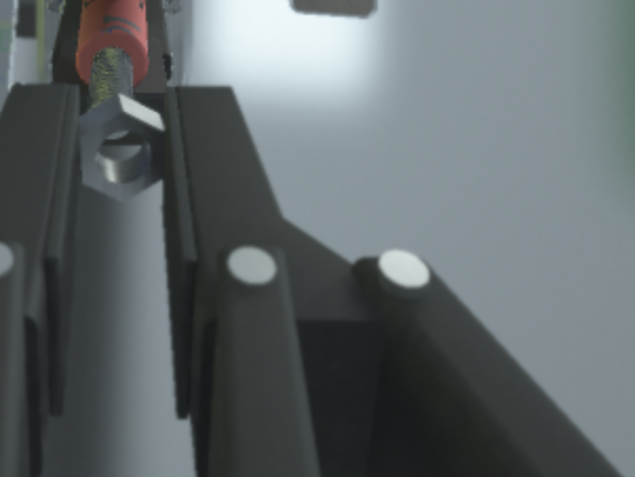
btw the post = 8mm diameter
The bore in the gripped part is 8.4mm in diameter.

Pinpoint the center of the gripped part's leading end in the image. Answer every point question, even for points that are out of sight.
(118, 136)
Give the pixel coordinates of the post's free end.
(110, 120)
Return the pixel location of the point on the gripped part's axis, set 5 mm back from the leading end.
(122, 151)
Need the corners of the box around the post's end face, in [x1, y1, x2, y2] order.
[87, 100, 132, 140]
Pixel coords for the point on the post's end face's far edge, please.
(109, 140)
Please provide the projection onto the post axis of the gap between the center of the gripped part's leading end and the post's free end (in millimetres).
4.2 mm
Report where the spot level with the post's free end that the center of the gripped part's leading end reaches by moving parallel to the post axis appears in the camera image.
(118, 120)
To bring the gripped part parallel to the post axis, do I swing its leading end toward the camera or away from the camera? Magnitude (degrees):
toward, 9°
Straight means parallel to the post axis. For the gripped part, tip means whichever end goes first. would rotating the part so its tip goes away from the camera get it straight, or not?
no
